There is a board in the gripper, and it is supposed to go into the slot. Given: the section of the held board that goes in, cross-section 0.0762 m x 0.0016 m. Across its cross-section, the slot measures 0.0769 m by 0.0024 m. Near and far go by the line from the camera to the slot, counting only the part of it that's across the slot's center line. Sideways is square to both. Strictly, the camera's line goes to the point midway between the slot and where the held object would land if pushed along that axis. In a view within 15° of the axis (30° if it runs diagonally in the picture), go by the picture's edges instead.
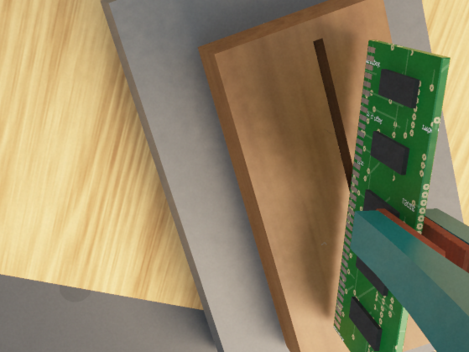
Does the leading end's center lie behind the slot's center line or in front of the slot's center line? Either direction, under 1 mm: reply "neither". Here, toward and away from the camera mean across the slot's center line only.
neither

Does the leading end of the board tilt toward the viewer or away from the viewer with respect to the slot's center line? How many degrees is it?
2° away

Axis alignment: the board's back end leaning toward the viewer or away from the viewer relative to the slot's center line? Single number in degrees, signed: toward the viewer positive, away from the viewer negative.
2

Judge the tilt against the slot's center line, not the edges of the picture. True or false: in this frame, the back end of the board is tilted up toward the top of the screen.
False

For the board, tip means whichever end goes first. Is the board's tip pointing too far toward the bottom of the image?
No

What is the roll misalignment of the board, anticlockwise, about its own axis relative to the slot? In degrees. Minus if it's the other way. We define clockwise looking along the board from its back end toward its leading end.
-19

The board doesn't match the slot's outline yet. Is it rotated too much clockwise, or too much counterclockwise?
It's rotated too much clockwise.

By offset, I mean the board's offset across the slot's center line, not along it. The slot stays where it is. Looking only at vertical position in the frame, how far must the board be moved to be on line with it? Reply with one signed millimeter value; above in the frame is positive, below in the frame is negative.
+2.0 mm

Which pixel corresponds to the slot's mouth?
(352, 184)

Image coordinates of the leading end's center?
(352, 193)

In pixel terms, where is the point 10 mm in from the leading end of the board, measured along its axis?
(370, 209)

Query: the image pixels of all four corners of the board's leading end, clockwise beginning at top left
(367, 46), (374, 46), (339, 321), (333, 321)

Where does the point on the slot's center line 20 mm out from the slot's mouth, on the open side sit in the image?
(395, 212)

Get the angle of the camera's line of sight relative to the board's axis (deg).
31

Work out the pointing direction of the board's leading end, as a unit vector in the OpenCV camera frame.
[0.01, -0.29, 0.96]

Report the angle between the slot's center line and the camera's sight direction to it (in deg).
32

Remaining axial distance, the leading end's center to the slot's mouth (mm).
2.9 mm

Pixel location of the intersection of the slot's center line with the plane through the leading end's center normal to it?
(358, 187)

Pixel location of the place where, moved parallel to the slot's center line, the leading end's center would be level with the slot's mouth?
(346, 189)

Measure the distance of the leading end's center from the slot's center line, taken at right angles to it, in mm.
2.0
